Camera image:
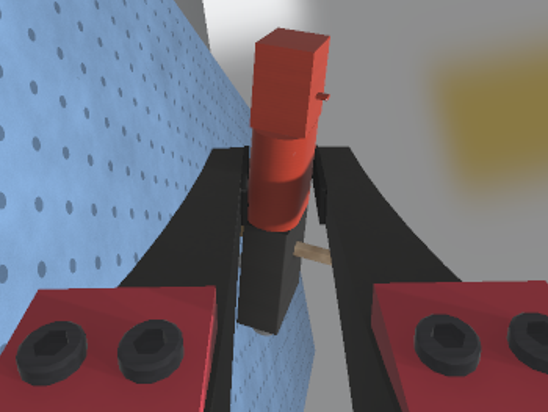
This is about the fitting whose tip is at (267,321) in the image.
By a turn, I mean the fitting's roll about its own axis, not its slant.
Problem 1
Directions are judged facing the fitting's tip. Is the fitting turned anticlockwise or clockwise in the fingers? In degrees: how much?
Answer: 19° anticlockwise

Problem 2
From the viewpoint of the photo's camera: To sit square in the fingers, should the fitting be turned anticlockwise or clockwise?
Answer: Anticlockwise
